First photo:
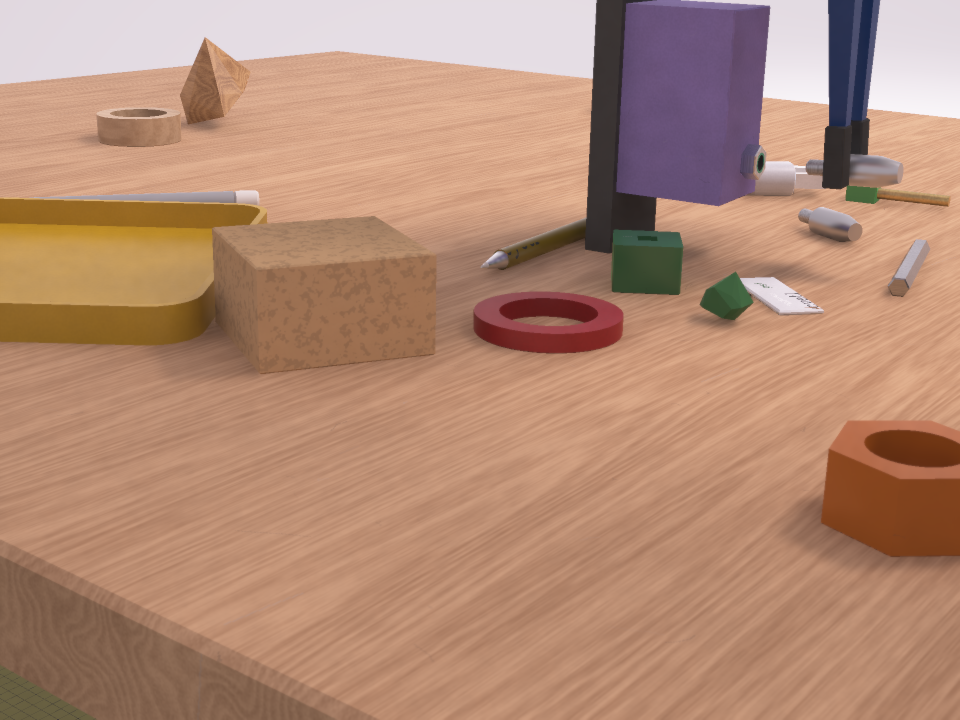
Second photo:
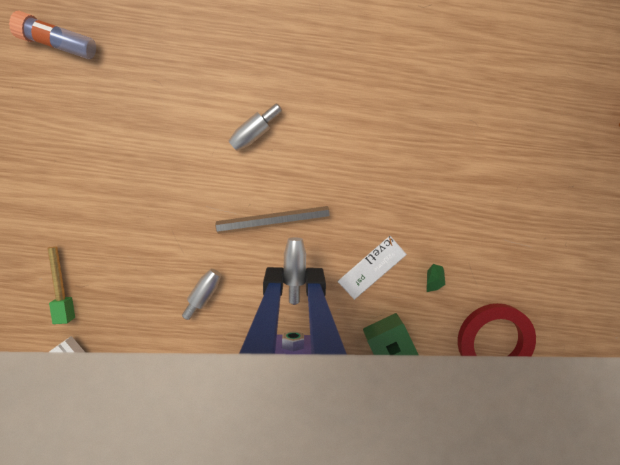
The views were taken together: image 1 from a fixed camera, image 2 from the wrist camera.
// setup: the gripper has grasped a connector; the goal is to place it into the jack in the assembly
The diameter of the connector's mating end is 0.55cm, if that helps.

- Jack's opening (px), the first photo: [760, 162]
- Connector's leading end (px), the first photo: [807, 166]
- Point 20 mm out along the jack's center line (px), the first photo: [814, 169]
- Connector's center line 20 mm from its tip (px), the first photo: [863, 170]
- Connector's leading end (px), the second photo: [294, 303]
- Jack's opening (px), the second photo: [293, 335]
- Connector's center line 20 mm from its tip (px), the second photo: [294, 264]
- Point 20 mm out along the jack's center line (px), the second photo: [294, 297]
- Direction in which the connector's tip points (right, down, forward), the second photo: [-0.03, 0.98, 0.22]
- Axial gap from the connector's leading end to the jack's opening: 17.4 mm
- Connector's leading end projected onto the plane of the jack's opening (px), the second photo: [293, 336]
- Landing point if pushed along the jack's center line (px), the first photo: [760, 161]
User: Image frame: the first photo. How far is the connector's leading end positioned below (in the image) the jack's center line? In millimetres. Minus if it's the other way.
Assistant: -0.6
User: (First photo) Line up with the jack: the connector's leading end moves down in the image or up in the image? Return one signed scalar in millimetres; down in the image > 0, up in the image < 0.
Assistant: 0.6
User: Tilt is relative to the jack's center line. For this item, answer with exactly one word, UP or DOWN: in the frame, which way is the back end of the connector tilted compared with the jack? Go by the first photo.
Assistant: UP
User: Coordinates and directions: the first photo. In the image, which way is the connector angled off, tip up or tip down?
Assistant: Tip down
